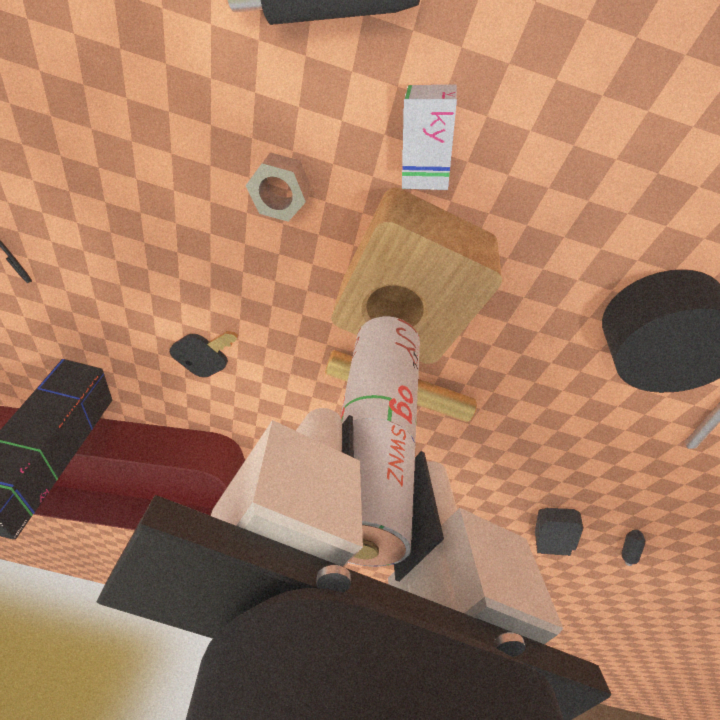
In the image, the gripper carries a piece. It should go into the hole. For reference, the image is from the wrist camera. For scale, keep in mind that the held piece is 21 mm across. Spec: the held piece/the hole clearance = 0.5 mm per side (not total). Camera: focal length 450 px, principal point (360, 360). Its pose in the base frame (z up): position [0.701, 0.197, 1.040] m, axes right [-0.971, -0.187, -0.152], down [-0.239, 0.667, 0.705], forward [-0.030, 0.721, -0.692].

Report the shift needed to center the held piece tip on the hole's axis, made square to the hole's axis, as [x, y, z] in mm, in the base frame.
[-1.5, 7.2, 0.0]
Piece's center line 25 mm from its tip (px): (381, 396)
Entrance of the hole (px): (394, 311)

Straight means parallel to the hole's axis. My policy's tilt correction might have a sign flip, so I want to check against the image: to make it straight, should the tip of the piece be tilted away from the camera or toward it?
The tip should be tilted toward the camera.

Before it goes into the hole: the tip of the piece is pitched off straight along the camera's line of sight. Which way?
Away from the lens

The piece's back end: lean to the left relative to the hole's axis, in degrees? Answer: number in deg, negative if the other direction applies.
-1

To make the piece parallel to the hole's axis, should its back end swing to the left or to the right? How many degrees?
Left, 1°
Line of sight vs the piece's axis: 40°
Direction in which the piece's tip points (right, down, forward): [0.13, -0.67, 0.73]

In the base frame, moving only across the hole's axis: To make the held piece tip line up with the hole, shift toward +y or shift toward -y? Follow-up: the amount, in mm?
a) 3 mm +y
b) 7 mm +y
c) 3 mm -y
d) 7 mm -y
b

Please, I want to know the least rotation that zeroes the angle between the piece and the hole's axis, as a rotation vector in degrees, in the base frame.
[-3, 1, 0]
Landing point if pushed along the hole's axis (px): (395, 296)
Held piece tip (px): (388, 341)

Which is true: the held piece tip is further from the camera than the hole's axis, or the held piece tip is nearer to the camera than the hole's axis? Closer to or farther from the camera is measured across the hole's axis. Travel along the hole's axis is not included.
Nearer

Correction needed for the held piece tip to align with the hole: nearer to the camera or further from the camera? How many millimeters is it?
Further, 7 mm
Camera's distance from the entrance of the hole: 17.3 cm

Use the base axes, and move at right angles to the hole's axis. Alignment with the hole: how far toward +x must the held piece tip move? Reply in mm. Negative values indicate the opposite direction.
-1
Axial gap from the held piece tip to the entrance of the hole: 25 mm
